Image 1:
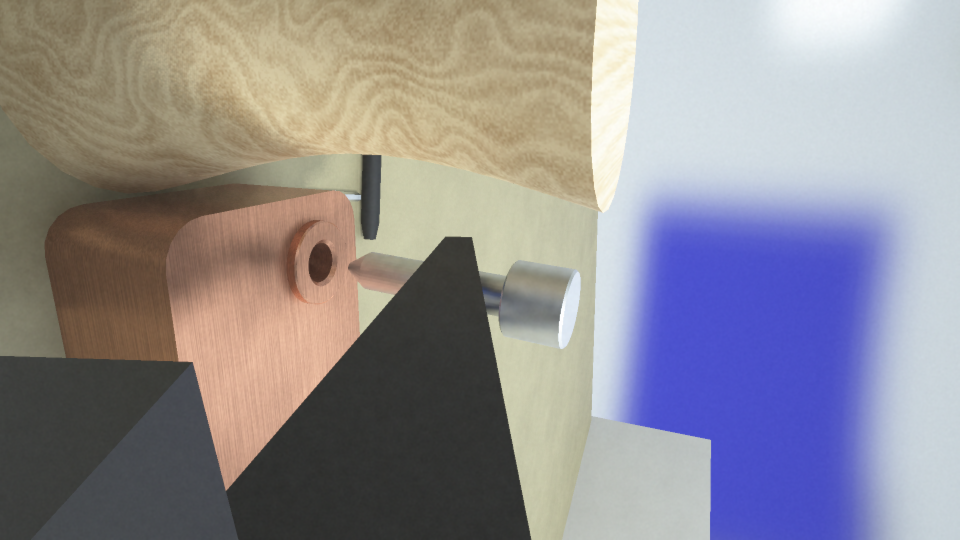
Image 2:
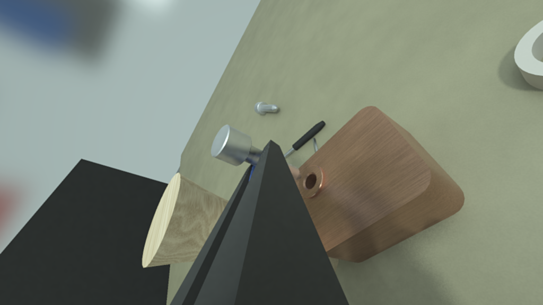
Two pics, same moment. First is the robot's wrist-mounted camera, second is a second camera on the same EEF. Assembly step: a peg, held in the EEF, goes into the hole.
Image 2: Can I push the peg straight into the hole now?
No. Swing the peg's tail end 3° away from the camera, pivoting on its tip. Then push it straight in.
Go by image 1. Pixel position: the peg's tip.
[351, 266]
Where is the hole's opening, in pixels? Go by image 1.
[323, 262]
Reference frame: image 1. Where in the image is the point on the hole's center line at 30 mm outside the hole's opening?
[426, 276]
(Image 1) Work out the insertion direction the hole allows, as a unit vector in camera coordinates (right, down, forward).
[-0.94, -0.11, 0.33]
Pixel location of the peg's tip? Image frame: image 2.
[300, 177]
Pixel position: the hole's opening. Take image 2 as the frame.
[309, 180]
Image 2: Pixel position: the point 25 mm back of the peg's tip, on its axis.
[269, 163]
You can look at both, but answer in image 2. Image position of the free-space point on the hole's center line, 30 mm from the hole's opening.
[272, 165]
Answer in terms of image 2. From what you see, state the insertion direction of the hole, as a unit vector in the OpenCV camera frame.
[0.80, 0.36, 0.47]
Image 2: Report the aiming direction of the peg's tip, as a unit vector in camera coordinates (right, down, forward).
[0.77, 0.38, 0.51]
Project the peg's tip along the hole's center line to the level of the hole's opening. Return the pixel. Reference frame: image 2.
[309, 181]
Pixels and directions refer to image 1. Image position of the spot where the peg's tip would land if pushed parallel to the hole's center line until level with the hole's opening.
[322, 263]
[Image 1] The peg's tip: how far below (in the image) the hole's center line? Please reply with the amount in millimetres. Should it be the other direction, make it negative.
0.1
